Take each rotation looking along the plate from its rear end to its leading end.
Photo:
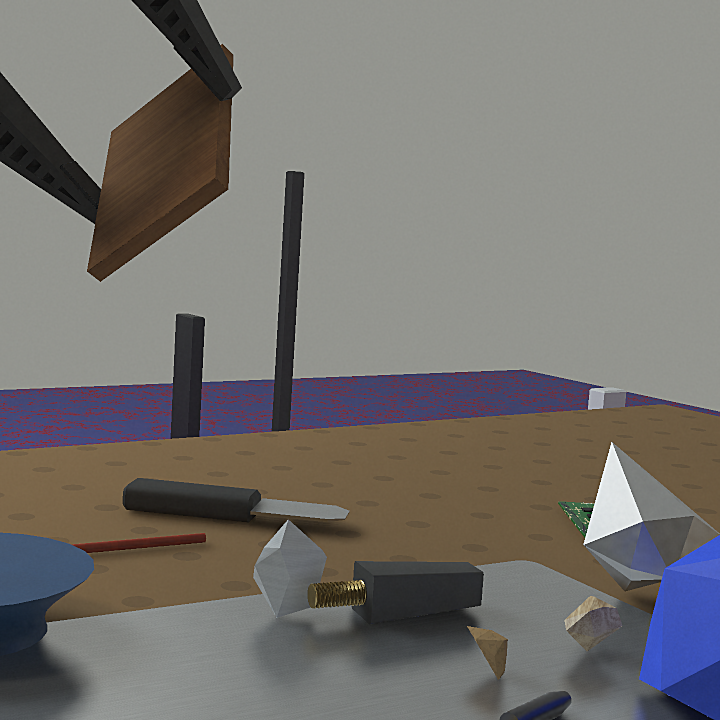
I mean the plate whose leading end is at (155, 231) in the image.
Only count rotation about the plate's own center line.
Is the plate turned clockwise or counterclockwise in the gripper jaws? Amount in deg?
Counterclockwise, 5°
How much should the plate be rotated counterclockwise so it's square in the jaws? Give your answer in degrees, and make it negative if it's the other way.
-5
